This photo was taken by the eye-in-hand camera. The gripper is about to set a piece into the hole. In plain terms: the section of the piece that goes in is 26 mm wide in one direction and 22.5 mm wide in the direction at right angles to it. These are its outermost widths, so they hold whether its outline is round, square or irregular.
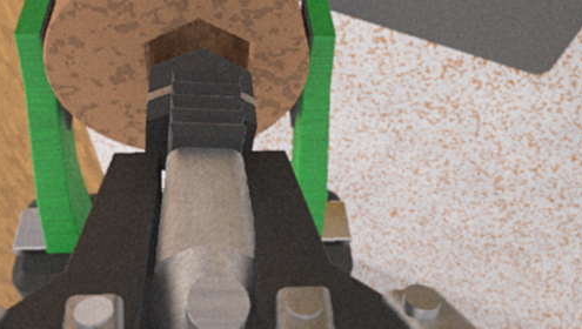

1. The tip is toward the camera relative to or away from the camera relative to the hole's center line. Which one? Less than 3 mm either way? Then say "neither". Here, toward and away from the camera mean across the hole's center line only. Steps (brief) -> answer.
Tip at [199, 88], hole at [199, 65]
Gap along the axis ≈ 5.8 mm
Pushed straight in, it lands at [199, 71]
Its miss has a component of 5.2 px away from the camera
Scale that way ≈ 3.06 px/mm
Offset = 5.2 / 3.06 = 1.7 mm
Answer: neither
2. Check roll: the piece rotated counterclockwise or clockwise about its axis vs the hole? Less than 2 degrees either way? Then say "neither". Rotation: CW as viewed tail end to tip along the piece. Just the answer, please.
Clockwise
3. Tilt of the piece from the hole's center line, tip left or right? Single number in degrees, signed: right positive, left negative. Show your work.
Tip at [199, 88]
50 mm back along its center line: [201, 297]
If it were straight, that would be at [198, 301]
The difference has a component of 3.5 px right
At about 6.08 px/mm, that's 3.5 / 6.08 = 0.6 mm
Its tail end leans asin(0.6 / 50) = 1° that way, so its tip points left
Answer: -1
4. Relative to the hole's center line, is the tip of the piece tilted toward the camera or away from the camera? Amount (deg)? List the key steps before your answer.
Tip at [199, 88]
50 mm back along its center line: [201, 297]
If it were straight, that would be at [198, 301]
The difference has a component of 3.4 px toward the camera
At about 2.72 px/mm, that's 3.4 / 2.72 = 1.2 mm
Its tail end leans asin(1.2 / 50) = 1° that way, so its tip points away from the camera
Answer: Away, 1 degree
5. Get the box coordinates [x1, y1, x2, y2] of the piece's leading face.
[151, 49, 247, 122]
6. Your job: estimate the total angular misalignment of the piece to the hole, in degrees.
2 degrees
